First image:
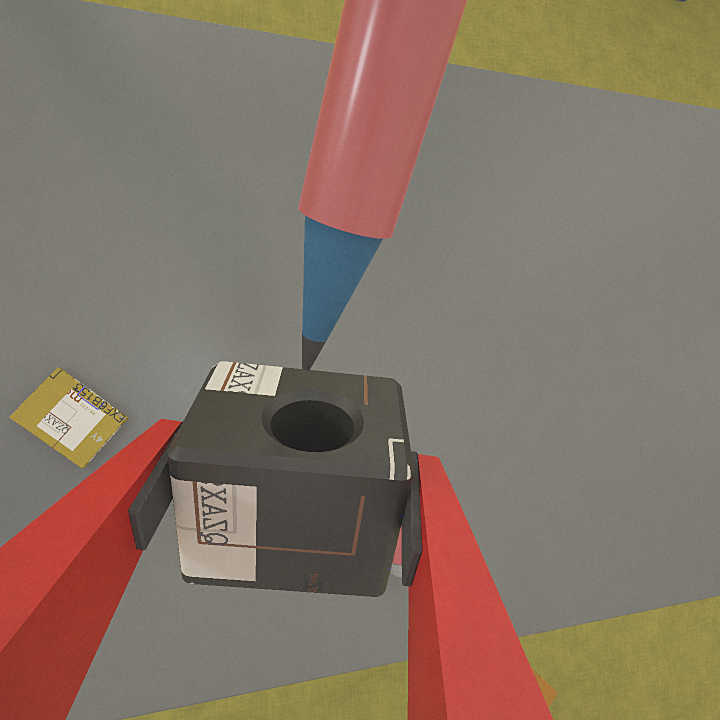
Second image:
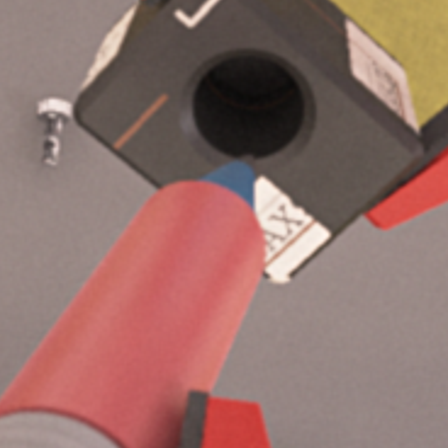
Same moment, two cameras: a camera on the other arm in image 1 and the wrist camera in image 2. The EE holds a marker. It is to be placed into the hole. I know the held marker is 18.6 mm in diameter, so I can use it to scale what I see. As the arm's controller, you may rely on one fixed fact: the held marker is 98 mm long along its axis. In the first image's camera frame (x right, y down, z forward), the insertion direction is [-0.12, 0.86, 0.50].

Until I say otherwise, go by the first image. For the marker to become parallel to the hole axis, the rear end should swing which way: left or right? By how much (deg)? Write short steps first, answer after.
Leading end at [306, 368]
50 mm back along its center line: [371, 125]
If it were straight, that would be at [324, 115]
The difference has a component of 48.9 px right
At about 5.84 px/mm, that's 48.9 / 5.84 = 8.4 mm
Its rear end leans asin(8.4 / 50) = 10° that way, so its leading end points left
So: Left, 10 degrees
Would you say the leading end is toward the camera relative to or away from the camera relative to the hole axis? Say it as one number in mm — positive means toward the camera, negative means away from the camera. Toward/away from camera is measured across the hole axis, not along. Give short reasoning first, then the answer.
The first image: leading end at [306, 368], hole at [313, 417]
The second image: leading end at [248, 159], hole at [247, 113]
Let g be the gap along the axis, d the offset away from the first image's camera, and s the offset to the right in the first image
s ≈ -2.5 mm
In the first image it looks 10.7 mm out along the axis: 0.79 g + 0.61 d + 0.01 s = 10.7
In the second image it looks 0.9 mm across the axis (right is positive): -0.56 d - 0.83 s = 0.9
Solving: g = 12.0 mm, d = 2.1 mm
So: -2.1
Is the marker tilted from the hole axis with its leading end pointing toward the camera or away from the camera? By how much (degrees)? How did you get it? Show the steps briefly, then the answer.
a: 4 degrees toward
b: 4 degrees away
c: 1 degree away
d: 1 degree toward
If it were straight, the marker would be seen about 58° from end-on
It's seen about 62° from end-on
Its rear end leans 62 - 58 = 4° away from the camera, so its leading end points toward the camera
So: a
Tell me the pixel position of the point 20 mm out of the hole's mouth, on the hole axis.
[320, 341]
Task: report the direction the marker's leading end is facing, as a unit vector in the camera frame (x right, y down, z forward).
[-0.28, 0.86, 0.43]
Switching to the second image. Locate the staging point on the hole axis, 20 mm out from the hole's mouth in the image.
[242, 162]
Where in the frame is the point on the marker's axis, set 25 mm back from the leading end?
[213, 220]
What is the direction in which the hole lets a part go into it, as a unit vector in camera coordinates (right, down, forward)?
[0.05, -0.43, 0.90]
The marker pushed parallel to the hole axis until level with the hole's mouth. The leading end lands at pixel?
[251, 130]
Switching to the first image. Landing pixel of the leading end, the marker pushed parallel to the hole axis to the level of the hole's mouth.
[302, 411]
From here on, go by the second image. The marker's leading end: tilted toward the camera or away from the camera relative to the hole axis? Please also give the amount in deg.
Away, 3 degrees
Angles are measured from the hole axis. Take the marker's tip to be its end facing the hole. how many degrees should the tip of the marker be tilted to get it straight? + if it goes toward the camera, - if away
+3°
